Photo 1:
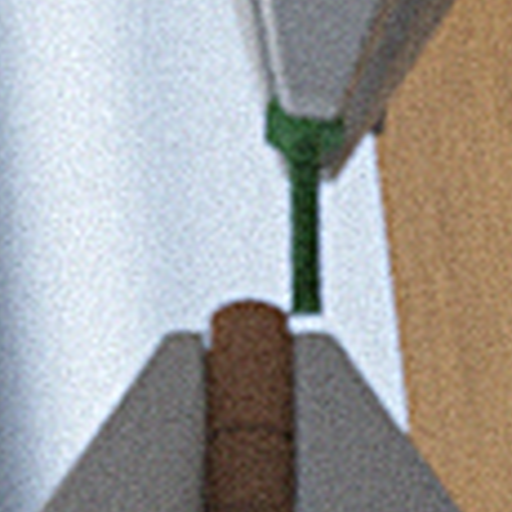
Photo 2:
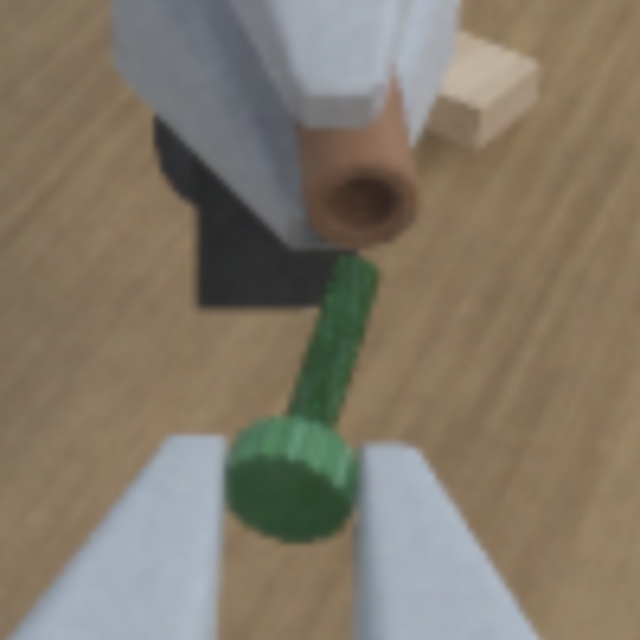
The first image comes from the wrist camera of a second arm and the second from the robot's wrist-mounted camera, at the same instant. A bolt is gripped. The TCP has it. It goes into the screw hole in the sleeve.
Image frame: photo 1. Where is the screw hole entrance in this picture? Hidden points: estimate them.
x=249, y=319
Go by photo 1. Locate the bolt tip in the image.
x=306, y=313
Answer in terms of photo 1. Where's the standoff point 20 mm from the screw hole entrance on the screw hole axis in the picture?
x=249, y=179
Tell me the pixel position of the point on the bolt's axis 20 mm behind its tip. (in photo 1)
x=303, y=146
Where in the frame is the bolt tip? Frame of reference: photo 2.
x=358, y=272
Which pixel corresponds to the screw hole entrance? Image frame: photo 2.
x=362, y=208
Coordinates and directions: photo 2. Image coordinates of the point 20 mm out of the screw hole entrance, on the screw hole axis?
x=388, y=393
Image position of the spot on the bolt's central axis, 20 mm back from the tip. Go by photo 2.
x=300, y=453
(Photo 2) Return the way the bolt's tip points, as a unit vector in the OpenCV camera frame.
[0.25, -0.63, 0.74]
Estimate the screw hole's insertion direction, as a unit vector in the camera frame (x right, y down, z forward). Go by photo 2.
[-0.04, -0.65, 0.76]
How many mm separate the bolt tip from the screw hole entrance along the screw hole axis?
0.7 mm
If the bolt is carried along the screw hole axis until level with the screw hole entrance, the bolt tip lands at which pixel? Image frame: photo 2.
x=357, y=266
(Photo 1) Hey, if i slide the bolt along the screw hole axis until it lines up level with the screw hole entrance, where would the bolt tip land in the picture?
x=306, y=319
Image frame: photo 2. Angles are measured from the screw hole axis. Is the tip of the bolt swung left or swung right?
It's swung right.
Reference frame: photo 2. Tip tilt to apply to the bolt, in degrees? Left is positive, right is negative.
+17°
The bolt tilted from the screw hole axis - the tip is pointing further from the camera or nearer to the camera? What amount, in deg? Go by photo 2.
further, 3°
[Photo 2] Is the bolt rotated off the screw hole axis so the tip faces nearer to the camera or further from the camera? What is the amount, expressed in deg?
further, 3°
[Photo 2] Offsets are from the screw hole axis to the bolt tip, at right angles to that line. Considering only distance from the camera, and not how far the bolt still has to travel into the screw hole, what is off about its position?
It is too far from the camera
